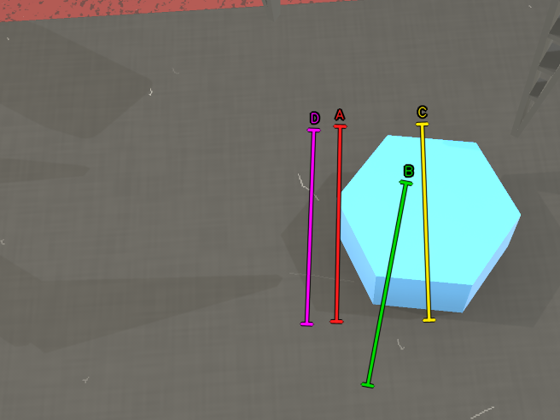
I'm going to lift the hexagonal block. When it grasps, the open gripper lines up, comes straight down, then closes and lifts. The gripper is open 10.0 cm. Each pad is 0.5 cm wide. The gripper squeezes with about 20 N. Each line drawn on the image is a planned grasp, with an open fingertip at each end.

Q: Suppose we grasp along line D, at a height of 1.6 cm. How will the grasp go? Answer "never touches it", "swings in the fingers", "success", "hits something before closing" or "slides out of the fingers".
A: never touches it
